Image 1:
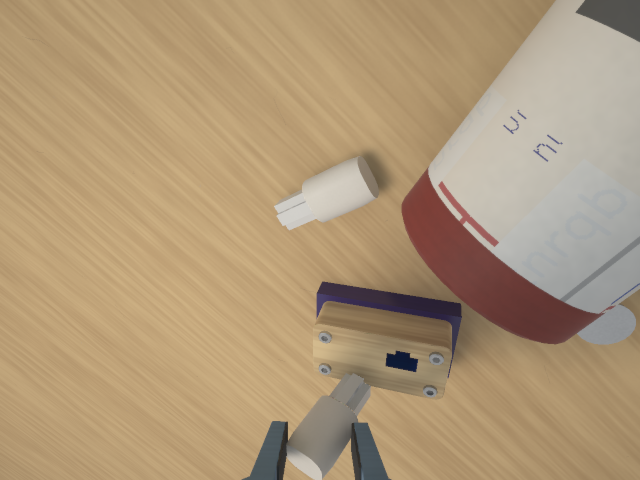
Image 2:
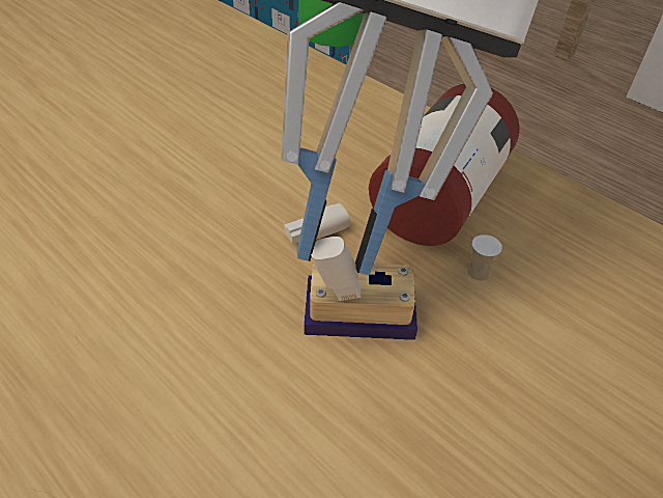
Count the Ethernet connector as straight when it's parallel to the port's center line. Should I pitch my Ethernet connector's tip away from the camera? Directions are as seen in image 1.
Yes.

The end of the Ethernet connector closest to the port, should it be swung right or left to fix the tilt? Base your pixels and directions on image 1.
It should be swung left.

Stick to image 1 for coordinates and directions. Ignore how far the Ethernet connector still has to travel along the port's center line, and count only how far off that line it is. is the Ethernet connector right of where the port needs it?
no

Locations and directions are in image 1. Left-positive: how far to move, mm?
-15.2 mm

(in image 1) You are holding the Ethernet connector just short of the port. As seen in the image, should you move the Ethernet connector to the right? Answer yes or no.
Yes

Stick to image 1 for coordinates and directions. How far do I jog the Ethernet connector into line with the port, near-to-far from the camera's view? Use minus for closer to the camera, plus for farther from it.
-14.4 mm
